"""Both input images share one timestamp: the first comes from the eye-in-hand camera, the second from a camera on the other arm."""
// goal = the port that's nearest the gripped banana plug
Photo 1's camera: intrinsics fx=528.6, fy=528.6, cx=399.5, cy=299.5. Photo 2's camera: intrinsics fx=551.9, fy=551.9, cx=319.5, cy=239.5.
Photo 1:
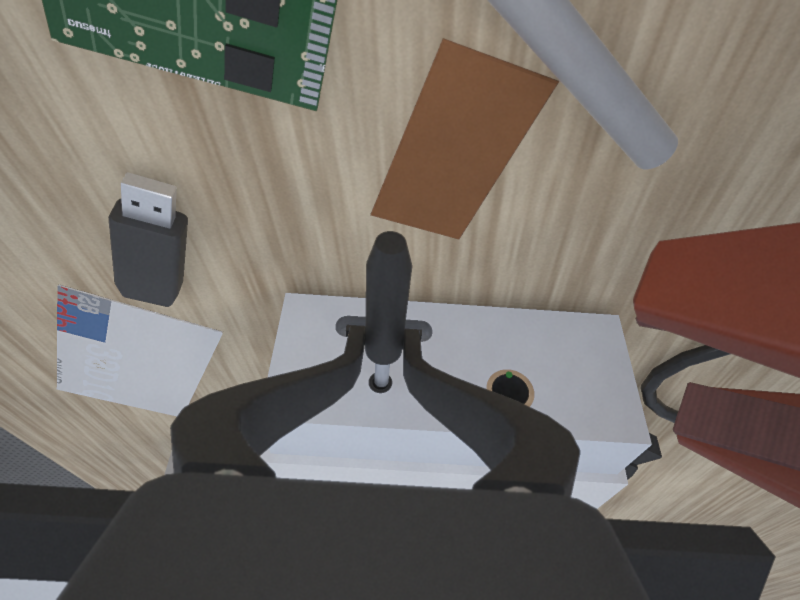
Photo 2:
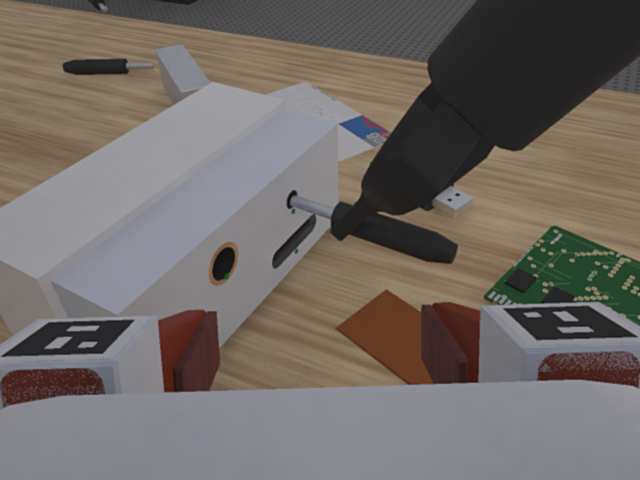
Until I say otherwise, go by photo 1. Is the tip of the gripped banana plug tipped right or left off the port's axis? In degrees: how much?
0 degrees

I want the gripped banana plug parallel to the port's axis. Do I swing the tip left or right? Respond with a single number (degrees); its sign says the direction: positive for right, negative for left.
0

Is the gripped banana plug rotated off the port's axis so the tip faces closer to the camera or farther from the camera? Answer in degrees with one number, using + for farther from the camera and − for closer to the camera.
0

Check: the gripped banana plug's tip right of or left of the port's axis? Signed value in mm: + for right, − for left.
0.3
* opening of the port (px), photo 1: [380, 382]
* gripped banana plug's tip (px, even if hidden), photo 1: [381, 381]
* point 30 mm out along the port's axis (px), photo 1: [384, 323]
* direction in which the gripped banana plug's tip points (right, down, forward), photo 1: [-0.06, 0.60, 0.80]
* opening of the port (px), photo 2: [291, 199]
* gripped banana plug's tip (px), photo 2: [291, 200]
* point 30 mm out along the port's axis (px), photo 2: [370, 225]
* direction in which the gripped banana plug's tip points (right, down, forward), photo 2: [-0.86, -0.31, 0.41]
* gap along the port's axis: 0.2 mm
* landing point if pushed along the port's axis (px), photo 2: [291, 200]
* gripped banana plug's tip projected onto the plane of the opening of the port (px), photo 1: [381, 382]
